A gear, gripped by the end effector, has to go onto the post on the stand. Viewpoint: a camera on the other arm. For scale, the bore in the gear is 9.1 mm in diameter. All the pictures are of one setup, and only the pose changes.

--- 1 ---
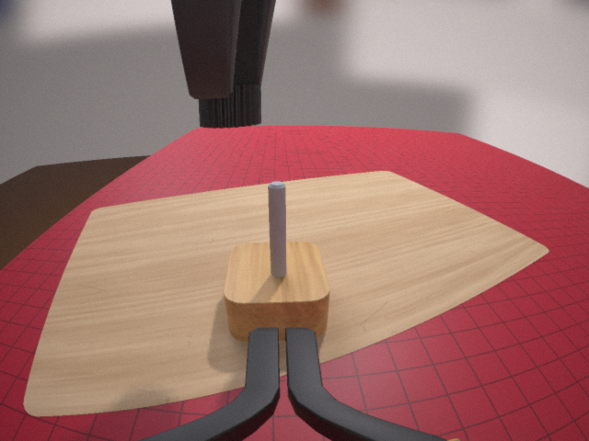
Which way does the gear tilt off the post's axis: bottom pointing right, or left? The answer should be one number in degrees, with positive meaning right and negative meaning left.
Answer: 0
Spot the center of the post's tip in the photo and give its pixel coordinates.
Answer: (276, 183)

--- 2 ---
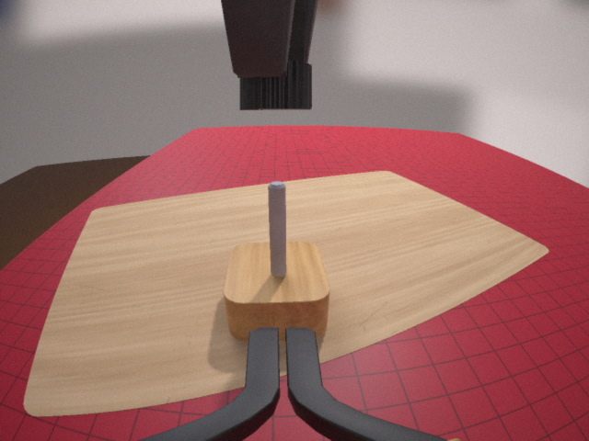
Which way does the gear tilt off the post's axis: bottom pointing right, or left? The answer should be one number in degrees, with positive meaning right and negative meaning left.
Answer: 0
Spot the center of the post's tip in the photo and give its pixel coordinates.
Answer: (276, 183)

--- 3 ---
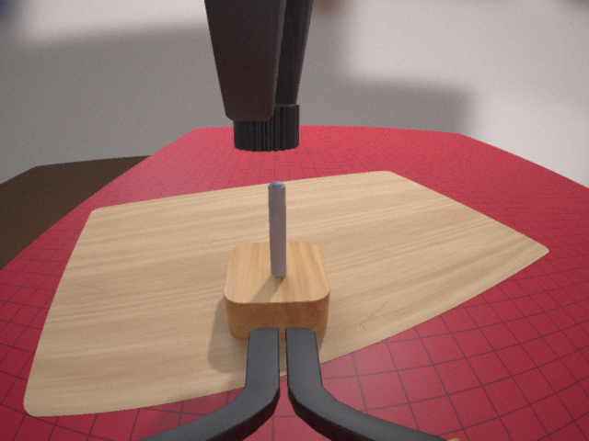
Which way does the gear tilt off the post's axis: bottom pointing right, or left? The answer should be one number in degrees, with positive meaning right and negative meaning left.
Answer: 0
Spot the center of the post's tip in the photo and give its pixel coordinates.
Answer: (276, 183)

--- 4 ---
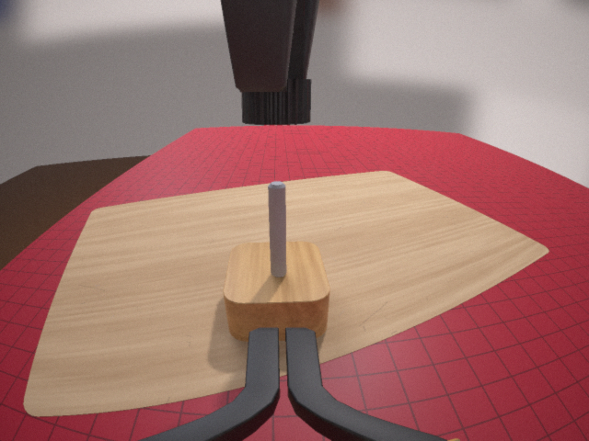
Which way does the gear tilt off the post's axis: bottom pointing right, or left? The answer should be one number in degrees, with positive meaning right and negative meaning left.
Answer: 0
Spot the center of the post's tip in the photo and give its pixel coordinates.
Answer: (276, 183)

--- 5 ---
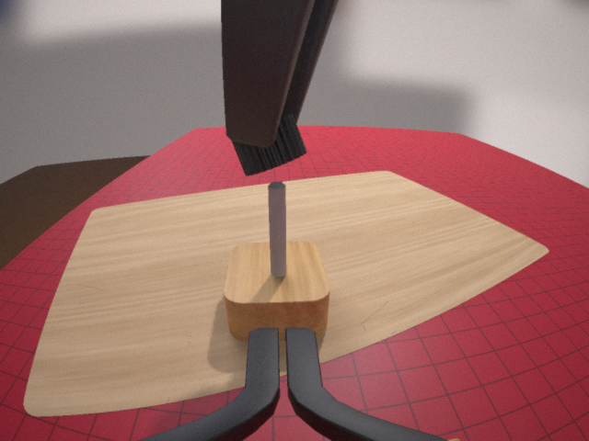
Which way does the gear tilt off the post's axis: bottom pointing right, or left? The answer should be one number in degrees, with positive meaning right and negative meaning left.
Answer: 20
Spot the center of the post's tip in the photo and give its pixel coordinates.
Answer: (276, 183)

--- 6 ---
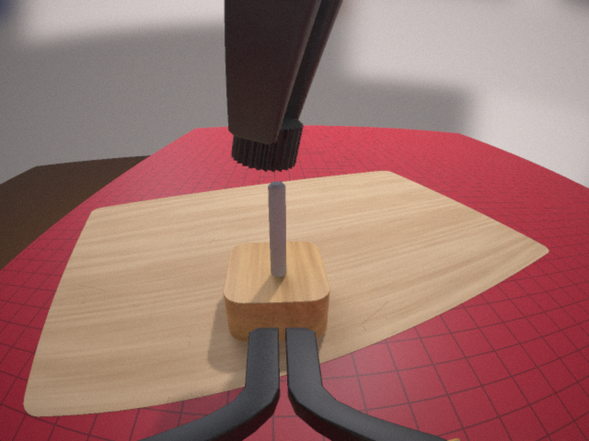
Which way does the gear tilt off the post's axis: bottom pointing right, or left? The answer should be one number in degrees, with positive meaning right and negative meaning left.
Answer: -10
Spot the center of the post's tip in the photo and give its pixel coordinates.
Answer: (276, 183)
